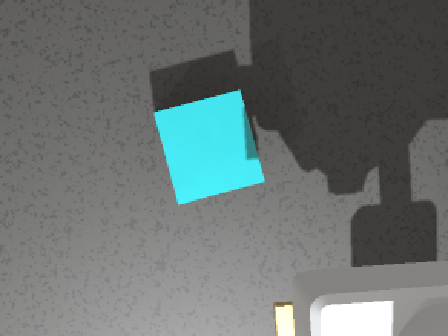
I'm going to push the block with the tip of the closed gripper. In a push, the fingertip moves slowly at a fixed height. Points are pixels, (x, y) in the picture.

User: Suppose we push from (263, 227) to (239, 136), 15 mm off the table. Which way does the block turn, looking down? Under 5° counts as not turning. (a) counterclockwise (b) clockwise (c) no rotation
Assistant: a
